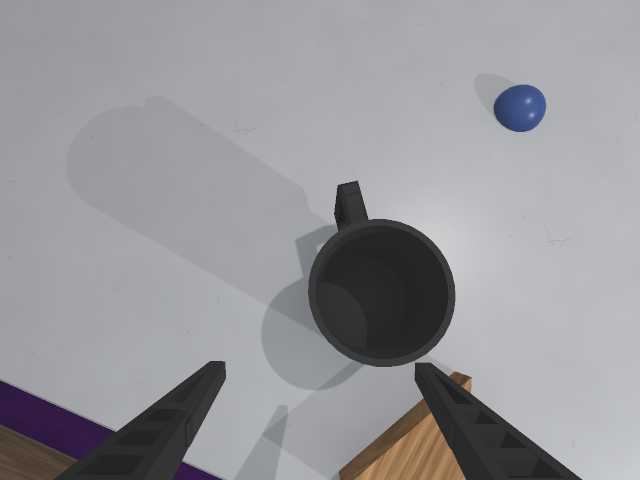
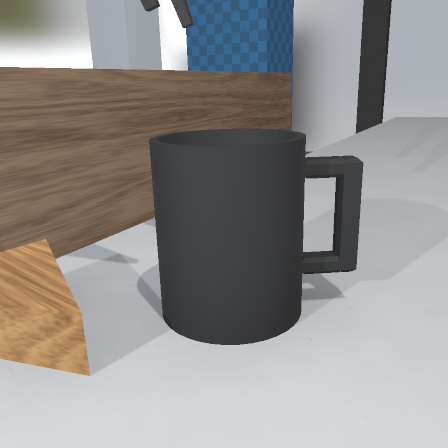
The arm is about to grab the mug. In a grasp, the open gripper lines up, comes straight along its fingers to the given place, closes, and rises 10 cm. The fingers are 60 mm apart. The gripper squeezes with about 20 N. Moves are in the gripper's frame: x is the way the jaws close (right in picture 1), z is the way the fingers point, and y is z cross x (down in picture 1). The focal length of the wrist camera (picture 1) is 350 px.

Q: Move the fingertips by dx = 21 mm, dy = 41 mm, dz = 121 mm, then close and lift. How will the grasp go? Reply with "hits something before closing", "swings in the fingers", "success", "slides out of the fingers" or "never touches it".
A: hits something before closing
